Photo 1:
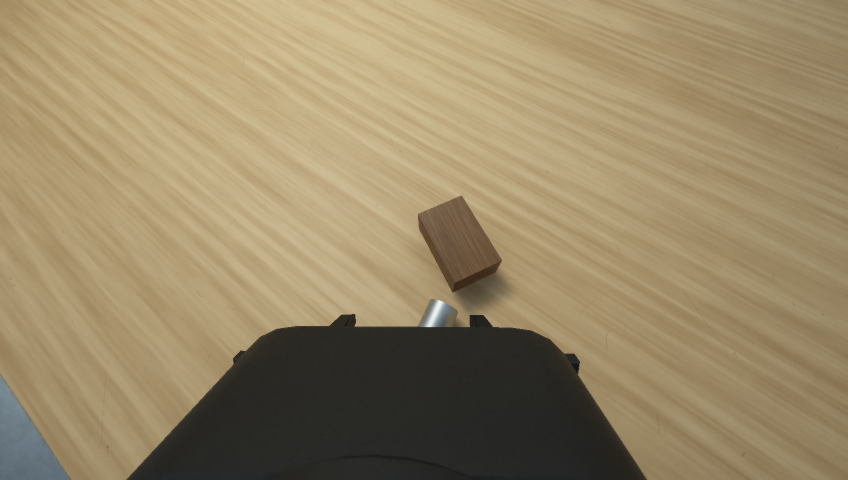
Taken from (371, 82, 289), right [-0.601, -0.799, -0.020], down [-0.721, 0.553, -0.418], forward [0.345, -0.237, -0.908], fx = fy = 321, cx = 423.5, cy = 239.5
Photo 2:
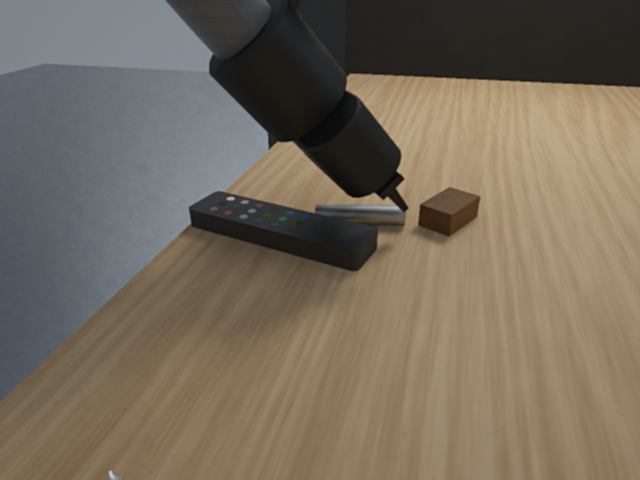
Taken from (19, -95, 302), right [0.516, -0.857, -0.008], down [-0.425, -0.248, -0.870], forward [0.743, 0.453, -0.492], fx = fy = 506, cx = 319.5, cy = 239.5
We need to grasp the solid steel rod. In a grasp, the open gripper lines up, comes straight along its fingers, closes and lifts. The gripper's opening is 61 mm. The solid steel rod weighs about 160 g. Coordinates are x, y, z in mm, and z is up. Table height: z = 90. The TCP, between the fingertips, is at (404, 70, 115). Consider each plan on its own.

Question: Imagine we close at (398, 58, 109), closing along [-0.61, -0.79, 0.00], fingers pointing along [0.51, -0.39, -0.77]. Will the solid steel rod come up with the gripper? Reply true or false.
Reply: false

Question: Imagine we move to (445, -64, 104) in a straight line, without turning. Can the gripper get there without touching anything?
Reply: No

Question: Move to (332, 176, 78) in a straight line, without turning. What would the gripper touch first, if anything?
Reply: The remote
